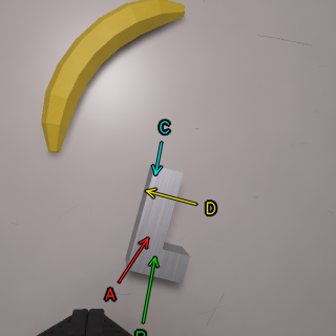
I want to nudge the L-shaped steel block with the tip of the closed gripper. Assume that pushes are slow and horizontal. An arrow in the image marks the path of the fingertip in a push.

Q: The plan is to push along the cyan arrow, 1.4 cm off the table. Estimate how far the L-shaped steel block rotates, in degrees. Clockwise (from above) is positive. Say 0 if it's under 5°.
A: 0
